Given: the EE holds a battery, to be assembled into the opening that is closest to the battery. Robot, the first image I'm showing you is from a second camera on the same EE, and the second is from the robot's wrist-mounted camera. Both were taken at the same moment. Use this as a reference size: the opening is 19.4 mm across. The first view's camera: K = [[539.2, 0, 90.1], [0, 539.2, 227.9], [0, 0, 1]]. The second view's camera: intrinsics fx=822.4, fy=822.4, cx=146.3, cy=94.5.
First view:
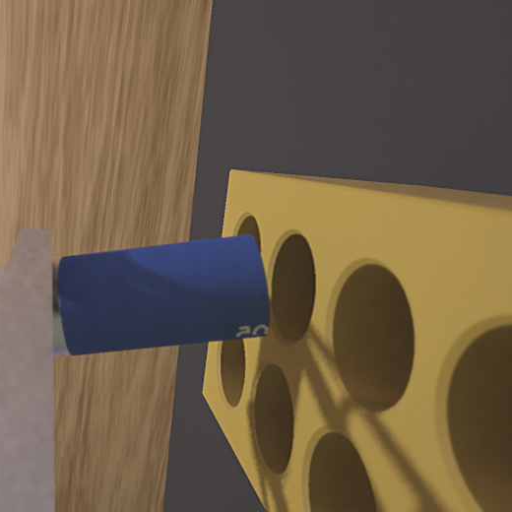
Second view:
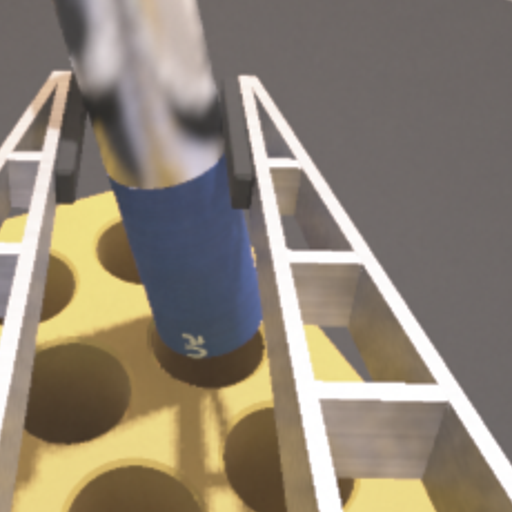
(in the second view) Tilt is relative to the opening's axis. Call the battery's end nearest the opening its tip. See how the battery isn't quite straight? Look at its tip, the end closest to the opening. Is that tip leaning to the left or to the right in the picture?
Right
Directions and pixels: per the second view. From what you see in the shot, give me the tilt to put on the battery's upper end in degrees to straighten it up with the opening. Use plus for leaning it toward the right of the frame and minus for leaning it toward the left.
14.6°
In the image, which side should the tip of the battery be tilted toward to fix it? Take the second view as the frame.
Left
